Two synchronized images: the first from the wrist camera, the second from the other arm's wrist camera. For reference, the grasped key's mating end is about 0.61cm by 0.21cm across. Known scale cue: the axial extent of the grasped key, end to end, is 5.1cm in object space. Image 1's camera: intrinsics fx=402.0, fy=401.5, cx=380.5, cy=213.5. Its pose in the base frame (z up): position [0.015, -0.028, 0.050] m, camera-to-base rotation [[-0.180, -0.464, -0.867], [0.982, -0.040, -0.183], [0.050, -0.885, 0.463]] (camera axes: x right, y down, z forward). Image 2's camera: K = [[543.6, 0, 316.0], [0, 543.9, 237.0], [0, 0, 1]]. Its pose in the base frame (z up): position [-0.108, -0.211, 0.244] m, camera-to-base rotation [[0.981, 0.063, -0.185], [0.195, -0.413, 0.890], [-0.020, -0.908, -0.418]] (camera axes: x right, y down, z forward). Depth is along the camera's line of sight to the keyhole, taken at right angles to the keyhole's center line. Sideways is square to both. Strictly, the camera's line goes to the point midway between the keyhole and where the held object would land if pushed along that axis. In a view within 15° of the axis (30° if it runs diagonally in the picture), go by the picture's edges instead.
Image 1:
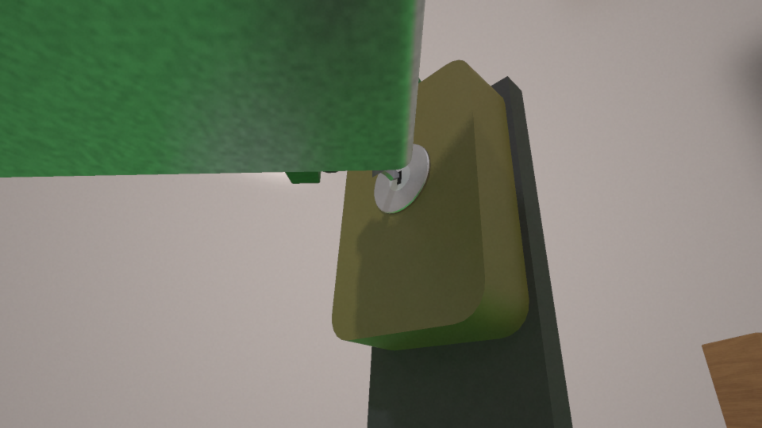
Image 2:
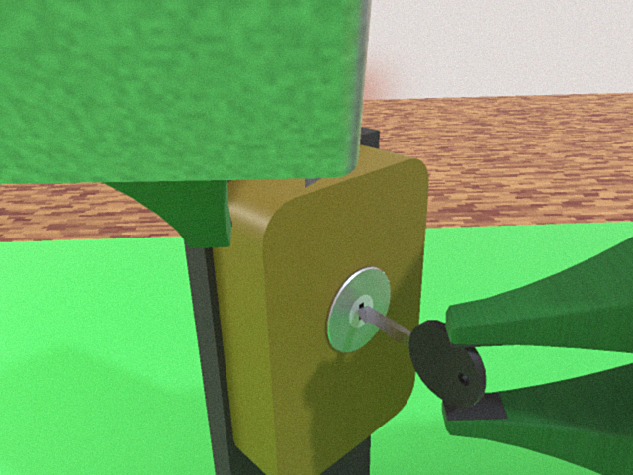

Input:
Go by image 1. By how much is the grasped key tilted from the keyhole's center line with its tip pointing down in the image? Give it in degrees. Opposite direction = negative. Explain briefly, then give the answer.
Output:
Tip at x=397, y=176
10 mm back along its center line: x=378, y=167
If it were straight, that would be at x=380, y=166
The difference has a component of 1.5 px down in the image
At about 2.46 px/mm, that's 1.5 / 2.46 = 0.6 mm
Its back end leans asin(0.6 / 10) = 3° that way, so its tip points up in the image
Answer: -3

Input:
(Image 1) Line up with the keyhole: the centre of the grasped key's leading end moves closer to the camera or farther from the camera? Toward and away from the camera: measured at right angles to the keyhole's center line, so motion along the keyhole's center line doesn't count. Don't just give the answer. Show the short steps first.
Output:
Image 1: tip at x=397, y=176, keyhole at x=399, y=177
Image 2: tip at x=360, y=310, keyhole at x=361, y=311
Let g be the gap along the axis, d the offset away from image 1's camera, and s the offset downward in image 1
s ≈ 0.0 mm
In image 1 it looks 0.9 mm out along the axis: 0.8 g + 0.59 d = 0.9
In image 2 it looks -0.5 mm out along the axis: 0.82 g - 0.57 d - 0.02 s = -0.5
Solving: g = 0.2 mm, d = 1.2 mm
Answer: Closer

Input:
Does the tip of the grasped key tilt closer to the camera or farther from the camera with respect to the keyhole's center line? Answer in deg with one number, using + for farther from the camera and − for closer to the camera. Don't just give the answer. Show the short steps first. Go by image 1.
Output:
Tip at x=397, y=176
10 mm back along its center line: x=378, y=167
If it were straight, that would be at x=380, y=166
The difference has a component of 0.9 px farther from the camera
At about 1.35 px/mm, that's 0.9 / 1.35 = 0.7 mm
Its back end leans asin(0.7 / 10) = 4° that way, so its tip points closer to the camera
Answer: -4
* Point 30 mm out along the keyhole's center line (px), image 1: x=344, y=145
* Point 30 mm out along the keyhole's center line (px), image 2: x=432, y=348
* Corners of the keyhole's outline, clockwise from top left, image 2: x=359, y=304, x=364, y=301, x=363, y=317, x=358, y=320
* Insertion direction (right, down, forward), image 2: [-0.68, -0.29, 0.67]
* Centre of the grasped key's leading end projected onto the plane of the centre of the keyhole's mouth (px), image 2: x=359, y=310
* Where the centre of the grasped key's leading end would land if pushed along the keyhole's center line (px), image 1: x=397, y=176
